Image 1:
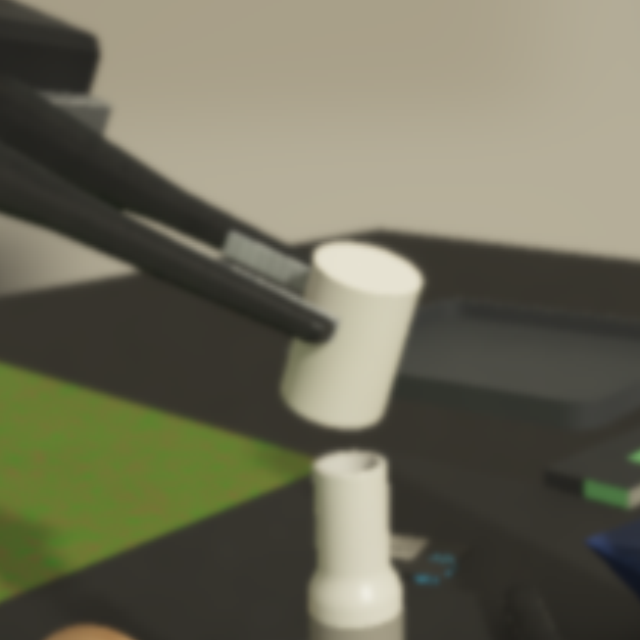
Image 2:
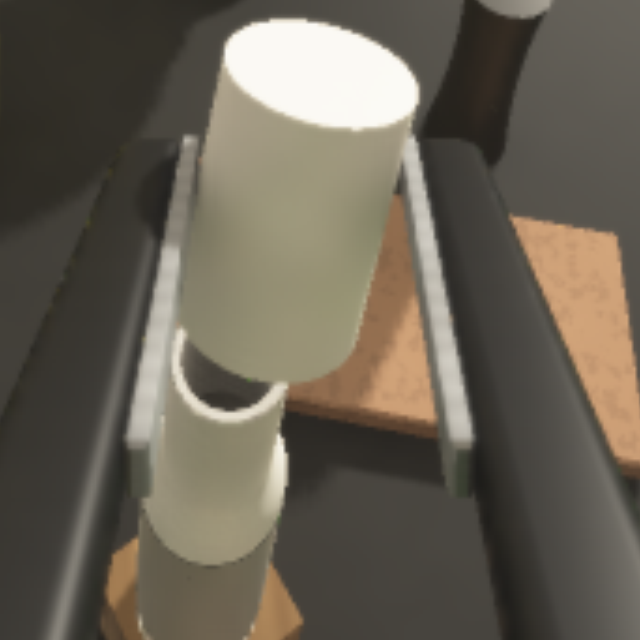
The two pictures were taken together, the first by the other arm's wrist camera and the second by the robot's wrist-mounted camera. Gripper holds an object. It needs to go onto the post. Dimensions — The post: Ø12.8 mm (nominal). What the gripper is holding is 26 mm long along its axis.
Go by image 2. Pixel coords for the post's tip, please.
(230, 357)

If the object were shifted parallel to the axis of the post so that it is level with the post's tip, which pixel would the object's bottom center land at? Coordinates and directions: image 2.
(255, 375)

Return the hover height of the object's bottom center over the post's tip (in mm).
12.4 mm

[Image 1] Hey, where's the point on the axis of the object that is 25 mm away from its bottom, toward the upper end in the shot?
(366, 273)

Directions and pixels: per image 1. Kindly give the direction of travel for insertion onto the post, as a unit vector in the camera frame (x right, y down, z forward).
[0.02, 0.97, 0.24]

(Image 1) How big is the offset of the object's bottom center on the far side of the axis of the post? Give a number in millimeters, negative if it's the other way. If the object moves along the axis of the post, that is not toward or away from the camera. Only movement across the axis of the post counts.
-1.6

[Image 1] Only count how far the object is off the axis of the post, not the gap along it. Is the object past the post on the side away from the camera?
No

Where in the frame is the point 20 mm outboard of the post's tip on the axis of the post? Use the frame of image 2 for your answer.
(245, 245)

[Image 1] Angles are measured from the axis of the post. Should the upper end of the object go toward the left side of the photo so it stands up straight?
Yes

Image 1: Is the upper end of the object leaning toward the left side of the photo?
No

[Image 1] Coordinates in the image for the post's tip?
(349, 463)

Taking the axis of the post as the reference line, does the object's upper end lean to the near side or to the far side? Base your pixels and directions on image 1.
near side

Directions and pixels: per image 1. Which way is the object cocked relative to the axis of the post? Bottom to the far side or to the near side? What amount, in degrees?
far side, 15°

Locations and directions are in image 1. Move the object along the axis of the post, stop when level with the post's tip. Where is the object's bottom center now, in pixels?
(335, 467)

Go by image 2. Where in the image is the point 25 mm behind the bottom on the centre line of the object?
(319, 78)

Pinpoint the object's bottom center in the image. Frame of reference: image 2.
(266, 309)

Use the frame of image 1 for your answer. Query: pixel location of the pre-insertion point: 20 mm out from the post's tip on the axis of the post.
(345, 354)

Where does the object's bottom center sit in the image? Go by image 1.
(332, 399)
